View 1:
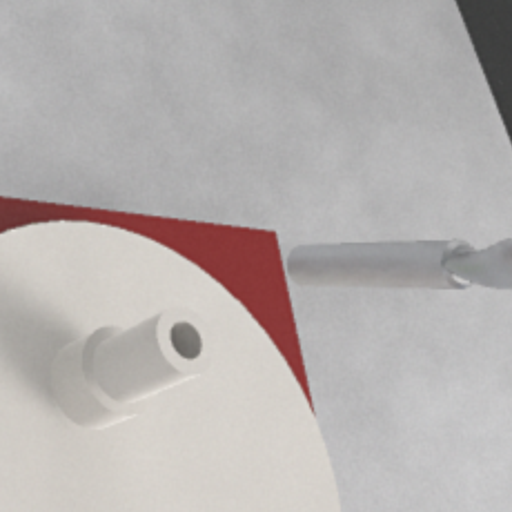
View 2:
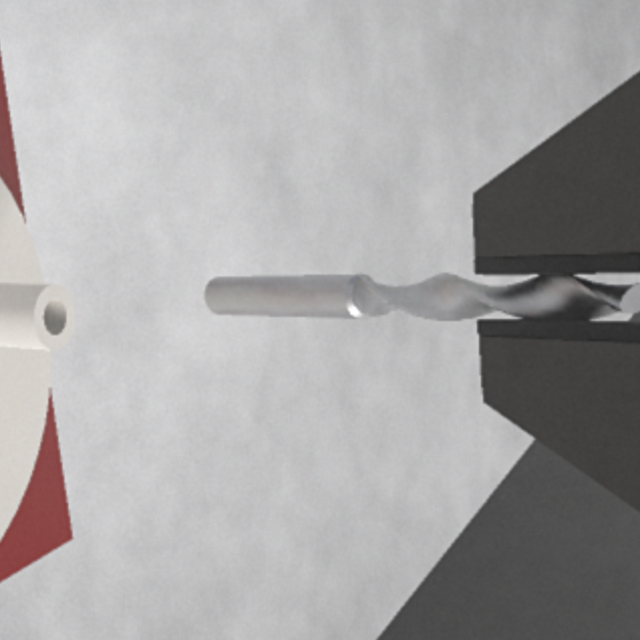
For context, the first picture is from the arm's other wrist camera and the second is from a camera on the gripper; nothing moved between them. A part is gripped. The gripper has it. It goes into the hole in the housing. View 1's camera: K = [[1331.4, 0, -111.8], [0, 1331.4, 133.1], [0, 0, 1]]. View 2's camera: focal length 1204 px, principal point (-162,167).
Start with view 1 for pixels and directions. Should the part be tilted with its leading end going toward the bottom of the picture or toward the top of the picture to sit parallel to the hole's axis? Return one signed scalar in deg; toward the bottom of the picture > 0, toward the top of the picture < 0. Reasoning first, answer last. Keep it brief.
Leading end at (301,265)
30 mm back along its center line: (476,264)
If it were straight, that would be at (486,177)
The difference has a component of 74.2 px toward the bottom of the picture
At about 9.29 px/mm, that's 74.2 / 9.29 = 8.0 mm
Its tail end leans asin(8.0 / 30) = 15° that way, so its leading end points toward the top of the picture
Answer: 15

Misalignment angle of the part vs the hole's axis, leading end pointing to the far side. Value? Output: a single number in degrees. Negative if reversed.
13

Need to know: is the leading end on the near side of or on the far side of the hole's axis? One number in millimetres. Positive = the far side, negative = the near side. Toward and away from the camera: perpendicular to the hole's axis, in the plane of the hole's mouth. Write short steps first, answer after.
View 1: leading end at (301,265), hole at (186,340)
View 2: leading end at (217,295), hole at (55,317)
Let g be the gap along the axis, d the offset away from view 1's camera, and s the offset downward in view 1
s ≈ -2.6 mm
In view 1 it looks 17.7 mm out along the axis: 0.68 g + 0.73 d + 0.01 s = 17.7
In view 2 it looks -4.3 mm across the axis (down is positive): 0.78 d + 0.62 s = -4.3
Solving: g = 29.8 mm, d = -3.4 mm
Answer: -3.4
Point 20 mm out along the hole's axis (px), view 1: (277,298)
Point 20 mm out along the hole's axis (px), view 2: (160,322)
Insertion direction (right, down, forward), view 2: [-0.65, 0.05, 0.75]
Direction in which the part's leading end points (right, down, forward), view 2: [-0.35, 0.10, 0.93]
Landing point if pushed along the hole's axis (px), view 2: (55,290)
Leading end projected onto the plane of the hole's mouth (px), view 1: (162,331)

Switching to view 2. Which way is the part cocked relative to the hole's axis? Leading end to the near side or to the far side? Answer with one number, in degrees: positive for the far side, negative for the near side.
20

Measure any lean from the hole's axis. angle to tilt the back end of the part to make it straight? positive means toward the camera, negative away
-20°
